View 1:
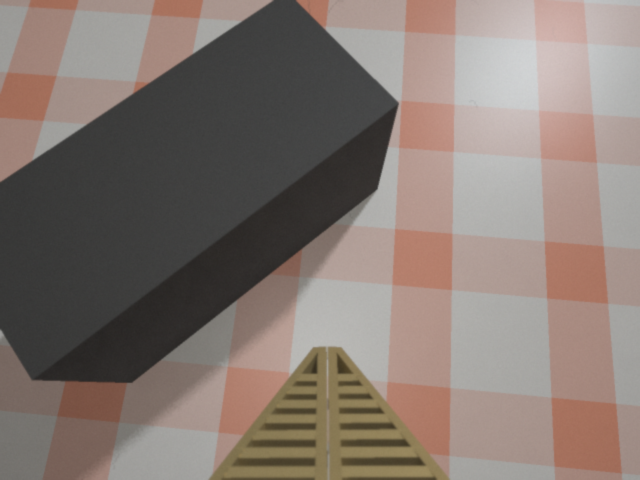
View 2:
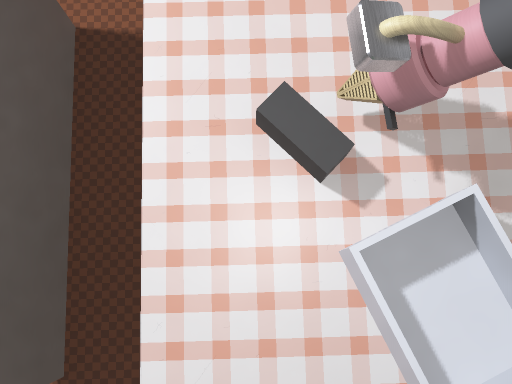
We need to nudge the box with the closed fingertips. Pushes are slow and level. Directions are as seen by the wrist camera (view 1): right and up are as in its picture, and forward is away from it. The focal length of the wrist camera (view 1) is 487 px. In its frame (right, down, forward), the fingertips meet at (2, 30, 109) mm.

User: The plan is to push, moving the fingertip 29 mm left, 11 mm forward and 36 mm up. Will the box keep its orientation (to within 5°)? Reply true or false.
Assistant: true
